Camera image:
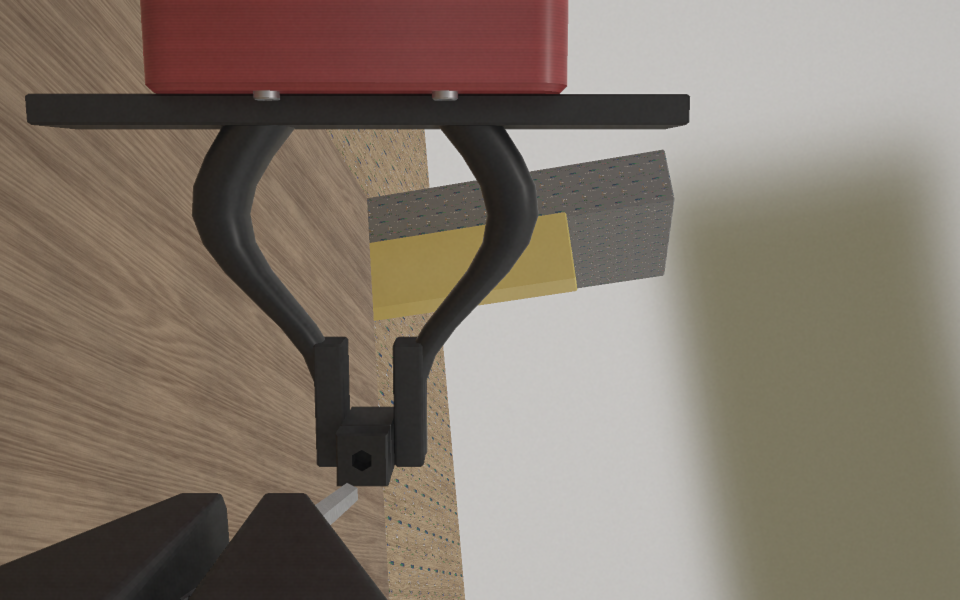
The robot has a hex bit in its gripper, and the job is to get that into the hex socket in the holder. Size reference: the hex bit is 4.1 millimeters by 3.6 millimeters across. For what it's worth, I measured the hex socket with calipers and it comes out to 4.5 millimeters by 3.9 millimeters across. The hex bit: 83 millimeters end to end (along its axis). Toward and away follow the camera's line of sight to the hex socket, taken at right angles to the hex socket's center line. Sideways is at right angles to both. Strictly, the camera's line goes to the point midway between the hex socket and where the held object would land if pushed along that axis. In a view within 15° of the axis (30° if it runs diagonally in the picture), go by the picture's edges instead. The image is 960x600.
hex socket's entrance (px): [361, 460]
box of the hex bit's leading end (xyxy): [337, 483, 358, 505]
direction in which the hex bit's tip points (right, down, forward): [-0.02, 0.12, 0.99]
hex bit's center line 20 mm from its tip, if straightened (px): [328, 539]

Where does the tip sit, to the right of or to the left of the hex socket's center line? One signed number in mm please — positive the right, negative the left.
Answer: 0
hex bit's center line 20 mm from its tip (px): [329, 509]

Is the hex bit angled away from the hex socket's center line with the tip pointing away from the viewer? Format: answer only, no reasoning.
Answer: yes

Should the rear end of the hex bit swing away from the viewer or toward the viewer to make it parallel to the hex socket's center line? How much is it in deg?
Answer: away, 13 degrees
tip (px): [347, 494]
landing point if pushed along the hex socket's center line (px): [362, 461]
